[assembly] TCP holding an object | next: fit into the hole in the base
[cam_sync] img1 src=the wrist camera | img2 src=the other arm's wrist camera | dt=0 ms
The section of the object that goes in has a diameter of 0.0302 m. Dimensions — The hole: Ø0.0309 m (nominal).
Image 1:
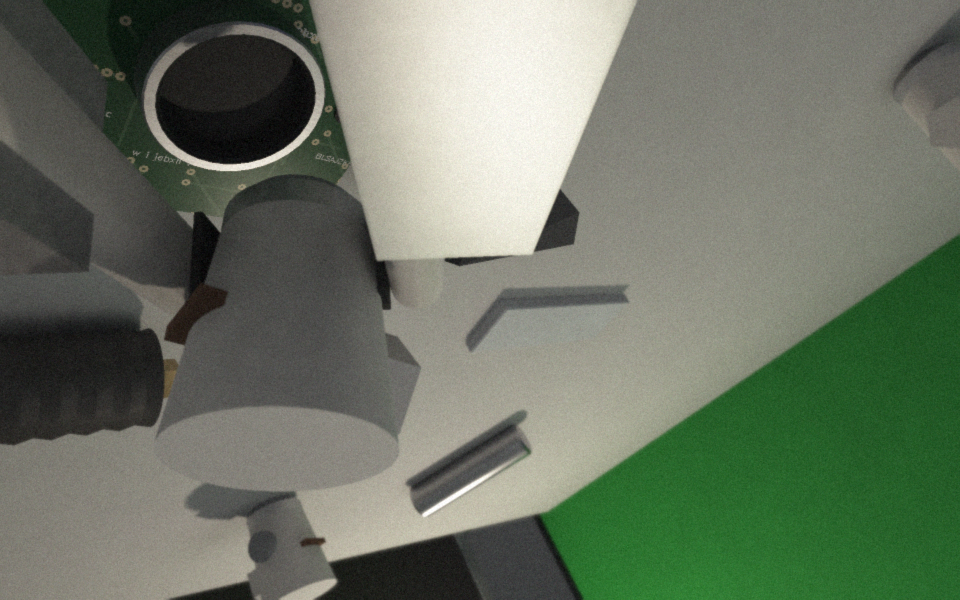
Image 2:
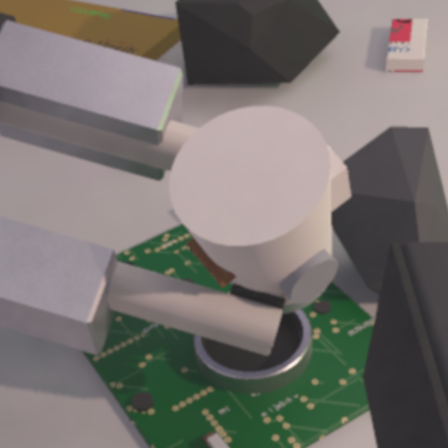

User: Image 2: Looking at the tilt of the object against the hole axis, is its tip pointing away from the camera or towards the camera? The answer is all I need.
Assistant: Away
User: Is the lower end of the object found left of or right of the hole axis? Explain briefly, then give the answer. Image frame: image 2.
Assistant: Tip at (283, 272), hole at (251, 332)
Gap along the axis ≈ 25.0 mm
Pushed straight in, it lands at (286, 330)
Its miss has a component of 34.2 px right
Scale that way ≈ 3.15 px/mm
Offset = 34.2 / 3.15 = 10.9 mm
Answer: Right
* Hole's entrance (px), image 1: (239, 104)
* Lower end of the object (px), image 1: (302, 215)
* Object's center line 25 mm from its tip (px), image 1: (293, 316)
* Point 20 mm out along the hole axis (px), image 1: (267, 169)
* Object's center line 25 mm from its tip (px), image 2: (268, 230)
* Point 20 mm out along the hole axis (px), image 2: (247, 287)
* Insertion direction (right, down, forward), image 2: [0.11, 0.68, 0.72]
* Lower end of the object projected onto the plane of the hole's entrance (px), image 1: (267, 136)
